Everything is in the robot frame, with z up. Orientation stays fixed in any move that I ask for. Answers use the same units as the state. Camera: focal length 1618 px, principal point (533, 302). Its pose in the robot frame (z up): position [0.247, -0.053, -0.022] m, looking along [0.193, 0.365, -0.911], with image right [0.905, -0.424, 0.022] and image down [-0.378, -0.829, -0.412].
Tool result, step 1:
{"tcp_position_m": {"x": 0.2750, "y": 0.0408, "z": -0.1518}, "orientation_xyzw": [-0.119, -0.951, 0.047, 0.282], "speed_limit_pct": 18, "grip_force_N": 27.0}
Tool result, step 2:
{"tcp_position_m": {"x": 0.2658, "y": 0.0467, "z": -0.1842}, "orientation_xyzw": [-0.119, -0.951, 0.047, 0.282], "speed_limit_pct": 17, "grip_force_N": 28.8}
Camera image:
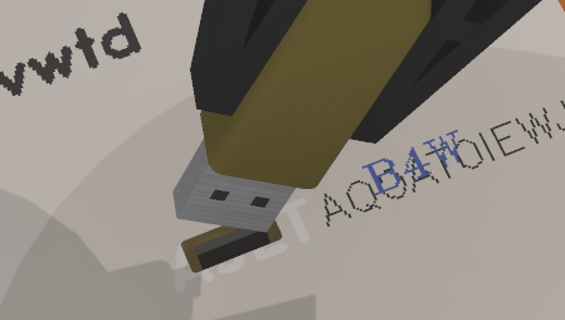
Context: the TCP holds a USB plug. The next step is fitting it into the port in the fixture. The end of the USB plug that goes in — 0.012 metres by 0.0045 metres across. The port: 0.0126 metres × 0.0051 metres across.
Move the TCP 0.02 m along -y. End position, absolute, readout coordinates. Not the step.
{"x": 0.2658, "y": 0.0267, "z": -0.1842}

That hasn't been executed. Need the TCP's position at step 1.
{"x": 0.2750, "y": 0.0408, "z": -0.1518}

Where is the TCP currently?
{"x": 0.2658, "y": 0.0467, "z": -0.1842}

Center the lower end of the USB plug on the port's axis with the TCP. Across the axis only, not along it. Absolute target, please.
{"x": 0.2663, "y": 0.0485, "z": -0.1842}
